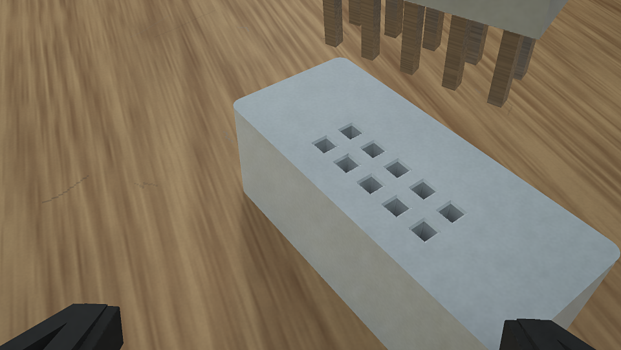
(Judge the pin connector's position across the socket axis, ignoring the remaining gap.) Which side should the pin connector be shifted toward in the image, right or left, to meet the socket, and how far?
Left, 3 mm
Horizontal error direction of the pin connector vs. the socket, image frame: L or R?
R
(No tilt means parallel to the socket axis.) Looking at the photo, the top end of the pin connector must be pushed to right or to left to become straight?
right
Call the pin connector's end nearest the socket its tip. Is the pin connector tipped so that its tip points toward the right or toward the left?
Its tip points toward the right.
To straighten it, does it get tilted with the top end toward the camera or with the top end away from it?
Top away
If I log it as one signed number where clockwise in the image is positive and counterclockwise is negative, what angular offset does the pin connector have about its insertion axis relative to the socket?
-16°
